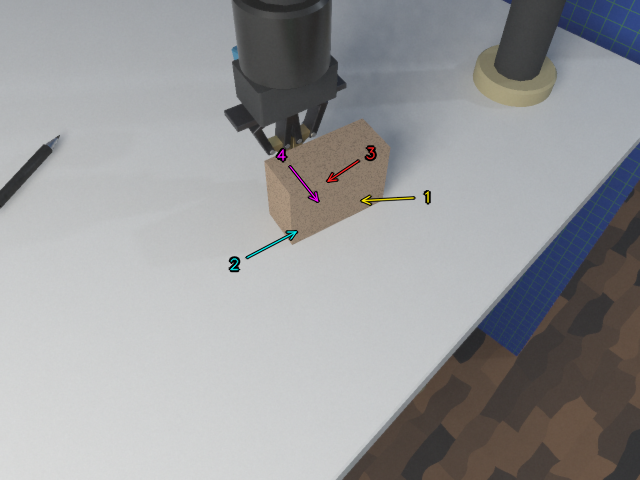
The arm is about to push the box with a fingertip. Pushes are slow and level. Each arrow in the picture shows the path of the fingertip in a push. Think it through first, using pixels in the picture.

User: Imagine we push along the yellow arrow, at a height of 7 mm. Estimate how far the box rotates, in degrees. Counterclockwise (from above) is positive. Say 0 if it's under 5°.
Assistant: Center of mass: (327, 182)
Path: (413, 197) to (362, 200)
Looking along the push, its line passes 1 mm left of the center of mass.
The fingertip meets that side 63° from head-on, so it slides along it, and the force ends up right of the center of mass.
That turns it counterclockwise.
Answer: 8
